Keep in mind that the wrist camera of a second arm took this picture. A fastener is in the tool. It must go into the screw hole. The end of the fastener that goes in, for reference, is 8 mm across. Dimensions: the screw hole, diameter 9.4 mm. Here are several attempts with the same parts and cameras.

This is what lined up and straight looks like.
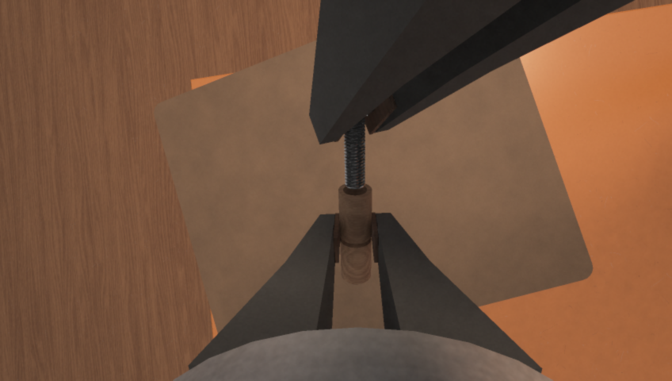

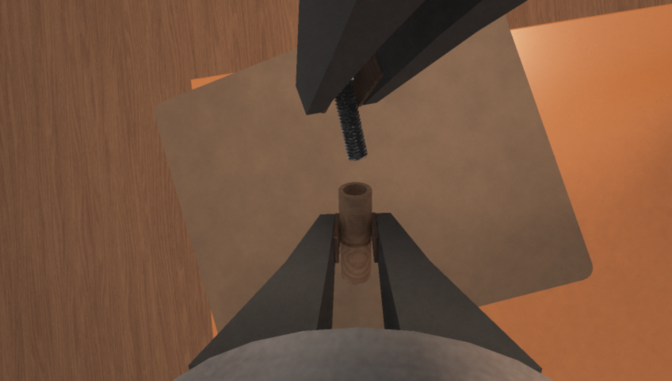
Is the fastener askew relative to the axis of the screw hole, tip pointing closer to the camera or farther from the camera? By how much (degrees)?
3° closer
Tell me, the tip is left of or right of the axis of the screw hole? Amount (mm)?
1.2 mm right
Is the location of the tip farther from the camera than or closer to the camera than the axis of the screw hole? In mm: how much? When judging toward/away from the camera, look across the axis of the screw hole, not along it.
1.8 mm farther
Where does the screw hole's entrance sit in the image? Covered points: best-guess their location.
(355, 189)
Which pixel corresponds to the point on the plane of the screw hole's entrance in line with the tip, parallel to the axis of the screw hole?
(358, 187)
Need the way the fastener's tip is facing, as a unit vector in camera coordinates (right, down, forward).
[0.23, 0.89, 0.40]

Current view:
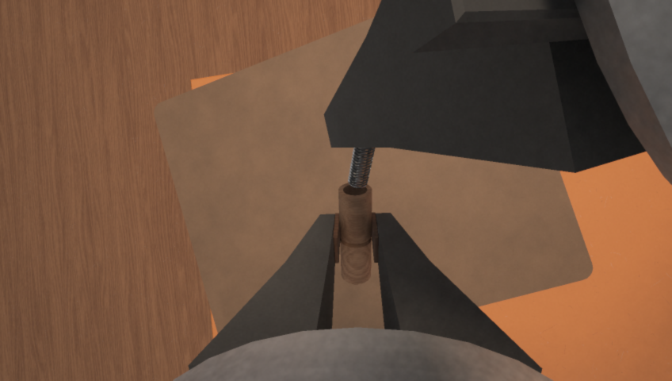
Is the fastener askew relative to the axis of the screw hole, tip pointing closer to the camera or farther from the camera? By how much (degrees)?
12° farther
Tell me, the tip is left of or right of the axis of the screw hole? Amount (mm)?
1.0 mm right
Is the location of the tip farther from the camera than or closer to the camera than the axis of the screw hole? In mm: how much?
2.5 mm farther
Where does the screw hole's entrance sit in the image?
(355, 189)
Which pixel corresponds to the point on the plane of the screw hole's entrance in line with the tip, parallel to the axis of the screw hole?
(357, 186)
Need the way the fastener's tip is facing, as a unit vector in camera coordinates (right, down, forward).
[-0.10, 0.75, 0.65]

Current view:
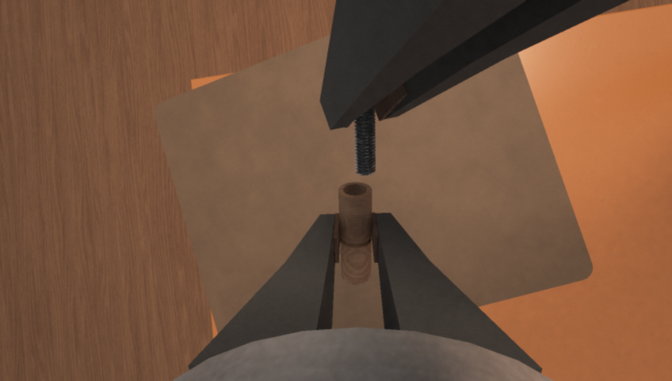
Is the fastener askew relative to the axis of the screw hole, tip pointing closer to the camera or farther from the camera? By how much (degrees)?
2° closer
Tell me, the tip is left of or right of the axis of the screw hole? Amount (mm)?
4.1 mm right
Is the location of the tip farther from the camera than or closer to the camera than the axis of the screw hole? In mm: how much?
2.5 mm farther
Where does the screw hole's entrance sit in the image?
(355, 189)
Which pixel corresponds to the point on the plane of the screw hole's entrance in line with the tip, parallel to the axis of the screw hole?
(365, 186)
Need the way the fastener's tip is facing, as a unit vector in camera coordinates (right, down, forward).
[0.06, 0.90, 0.43]

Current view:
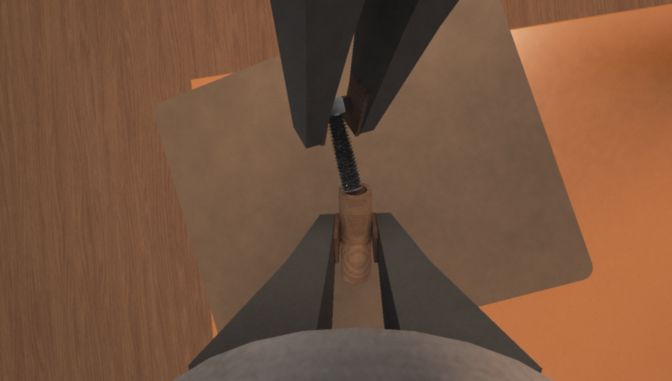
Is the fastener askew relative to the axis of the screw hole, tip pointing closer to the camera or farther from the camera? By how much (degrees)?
16° closer
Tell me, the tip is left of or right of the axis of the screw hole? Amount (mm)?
1.1 mm left
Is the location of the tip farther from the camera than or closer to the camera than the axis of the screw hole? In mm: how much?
3.0 mm closer
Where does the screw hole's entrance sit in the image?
(355, 189)
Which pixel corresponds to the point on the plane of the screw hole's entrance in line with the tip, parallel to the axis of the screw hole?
(352, 193)
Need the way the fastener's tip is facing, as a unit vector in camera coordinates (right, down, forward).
[0.24, 0.95, 0.19]

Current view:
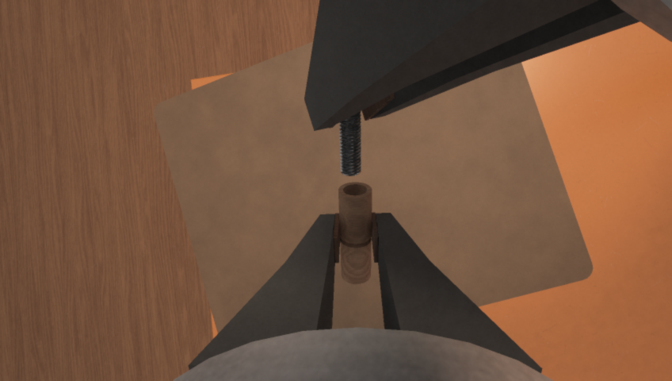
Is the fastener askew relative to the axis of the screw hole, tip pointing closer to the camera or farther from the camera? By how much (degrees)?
0°
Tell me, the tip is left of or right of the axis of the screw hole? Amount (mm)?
1.5 mm left
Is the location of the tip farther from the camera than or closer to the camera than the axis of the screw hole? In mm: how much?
0.4 mm closer
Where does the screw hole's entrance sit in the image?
(355, 189)
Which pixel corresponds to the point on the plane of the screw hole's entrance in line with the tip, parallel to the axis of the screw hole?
(351, 190)
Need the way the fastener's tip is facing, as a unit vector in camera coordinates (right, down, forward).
[0.04, 0.88, 0.47]

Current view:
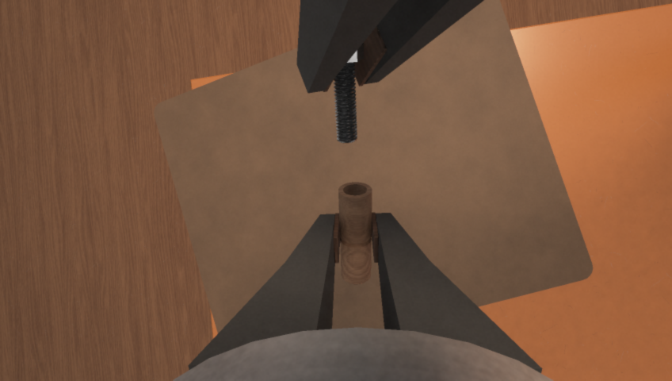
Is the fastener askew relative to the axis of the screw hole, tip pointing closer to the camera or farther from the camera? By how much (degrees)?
1° farther
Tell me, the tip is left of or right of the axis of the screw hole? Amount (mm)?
2.7 mm left
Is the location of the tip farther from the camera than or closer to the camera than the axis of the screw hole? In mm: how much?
4.7 mm farther
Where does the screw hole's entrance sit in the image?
(355, 189)
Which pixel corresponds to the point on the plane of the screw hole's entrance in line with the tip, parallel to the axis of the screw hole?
(348, 184)
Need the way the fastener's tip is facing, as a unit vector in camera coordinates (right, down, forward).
[0.07, 0.87, 0.48]

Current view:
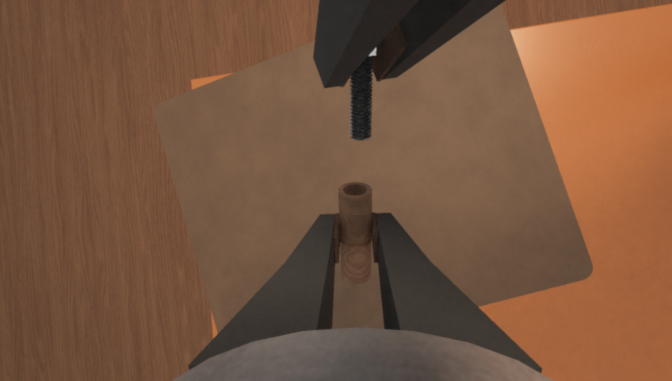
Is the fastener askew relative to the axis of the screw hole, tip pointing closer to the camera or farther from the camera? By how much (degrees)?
0°
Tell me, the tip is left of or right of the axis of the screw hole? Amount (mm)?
2.2 mm right
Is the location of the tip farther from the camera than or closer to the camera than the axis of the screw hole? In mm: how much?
1.1 mm farther
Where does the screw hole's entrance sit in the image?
(355, 189)
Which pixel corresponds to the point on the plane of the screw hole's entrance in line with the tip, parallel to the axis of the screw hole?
(360, 188)
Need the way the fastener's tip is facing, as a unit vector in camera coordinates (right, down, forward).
[0.03, 0.88, 0.47]
